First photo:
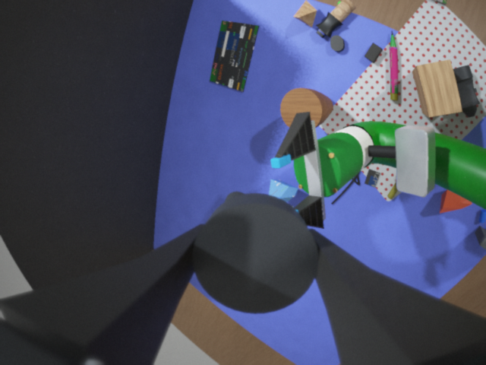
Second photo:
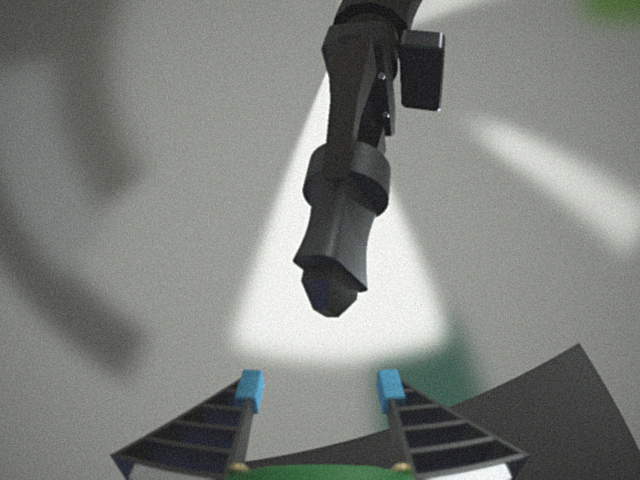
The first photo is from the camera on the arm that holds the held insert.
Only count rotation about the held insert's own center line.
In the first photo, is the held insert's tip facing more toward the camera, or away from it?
away

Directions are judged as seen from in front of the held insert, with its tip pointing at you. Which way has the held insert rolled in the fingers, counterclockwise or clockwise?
counterclockwise

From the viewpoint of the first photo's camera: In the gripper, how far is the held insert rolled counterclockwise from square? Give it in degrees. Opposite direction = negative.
-18

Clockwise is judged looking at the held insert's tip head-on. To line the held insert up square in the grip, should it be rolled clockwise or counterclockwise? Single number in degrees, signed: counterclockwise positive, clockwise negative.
-18
